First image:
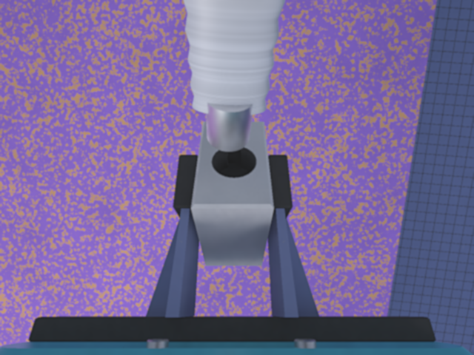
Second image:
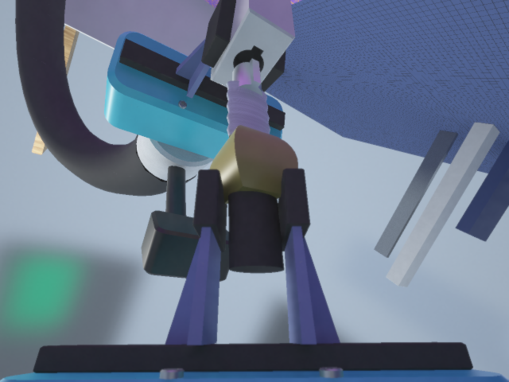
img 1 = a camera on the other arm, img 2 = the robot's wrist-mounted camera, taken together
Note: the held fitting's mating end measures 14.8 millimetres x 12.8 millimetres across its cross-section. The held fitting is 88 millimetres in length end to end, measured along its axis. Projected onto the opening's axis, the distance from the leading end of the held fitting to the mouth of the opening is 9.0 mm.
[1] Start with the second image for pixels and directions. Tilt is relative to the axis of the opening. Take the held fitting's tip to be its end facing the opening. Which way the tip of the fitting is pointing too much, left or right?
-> It points too much to the left.
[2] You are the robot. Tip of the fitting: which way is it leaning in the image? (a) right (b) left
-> b
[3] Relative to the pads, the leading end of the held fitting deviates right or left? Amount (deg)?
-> left, 2.6°
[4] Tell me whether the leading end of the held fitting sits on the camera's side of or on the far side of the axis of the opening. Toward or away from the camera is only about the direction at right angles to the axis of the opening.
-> camera's side
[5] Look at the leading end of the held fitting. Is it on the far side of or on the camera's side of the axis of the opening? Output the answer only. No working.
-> camera's side
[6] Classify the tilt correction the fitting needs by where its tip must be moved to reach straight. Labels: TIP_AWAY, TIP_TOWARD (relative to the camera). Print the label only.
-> TIP_AWAY
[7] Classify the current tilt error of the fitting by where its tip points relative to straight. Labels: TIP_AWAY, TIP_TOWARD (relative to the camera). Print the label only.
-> TIP_TOWARD
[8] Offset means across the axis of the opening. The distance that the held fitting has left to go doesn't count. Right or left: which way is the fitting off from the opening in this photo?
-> It's off to the left.
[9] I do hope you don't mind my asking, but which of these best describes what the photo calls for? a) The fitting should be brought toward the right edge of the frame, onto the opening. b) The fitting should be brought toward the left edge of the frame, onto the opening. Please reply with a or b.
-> a
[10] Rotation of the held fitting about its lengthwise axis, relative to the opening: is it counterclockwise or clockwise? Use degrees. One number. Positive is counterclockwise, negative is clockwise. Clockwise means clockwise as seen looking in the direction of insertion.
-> 1.7
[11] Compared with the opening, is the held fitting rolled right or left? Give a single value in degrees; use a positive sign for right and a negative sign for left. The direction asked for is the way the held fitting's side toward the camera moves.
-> -1.7
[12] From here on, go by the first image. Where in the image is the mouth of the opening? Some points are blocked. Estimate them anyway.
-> (234, 160)
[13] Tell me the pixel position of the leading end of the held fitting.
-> (228, 137)
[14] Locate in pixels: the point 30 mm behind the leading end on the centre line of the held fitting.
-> (232, 27)
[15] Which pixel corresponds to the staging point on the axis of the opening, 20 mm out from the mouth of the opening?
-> (233, 107)
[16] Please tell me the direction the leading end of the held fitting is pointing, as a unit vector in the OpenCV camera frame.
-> [-0.06, 0.62, 0.78]
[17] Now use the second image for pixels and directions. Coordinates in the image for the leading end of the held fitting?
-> (246, 73)
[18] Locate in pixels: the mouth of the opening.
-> (248, 64)
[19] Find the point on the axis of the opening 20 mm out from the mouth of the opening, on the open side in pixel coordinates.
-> (248, 94)
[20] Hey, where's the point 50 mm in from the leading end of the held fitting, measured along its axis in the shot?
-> (251, 167)
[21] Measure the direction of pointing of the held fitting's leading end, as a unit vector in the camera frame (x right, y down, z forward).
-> [-0.05, -0.90, 0.43]
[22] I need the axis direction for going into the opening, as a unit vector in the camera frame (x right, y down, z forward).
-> [-0.01, -0.89, 0.46]
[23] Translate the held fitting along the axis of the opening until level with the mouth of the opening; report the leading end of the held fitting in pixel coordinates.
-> (246, 60)
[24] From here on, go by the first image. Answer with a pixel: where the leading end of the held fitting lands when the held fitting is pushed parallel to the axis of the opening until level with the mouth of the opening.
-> (229, 158)
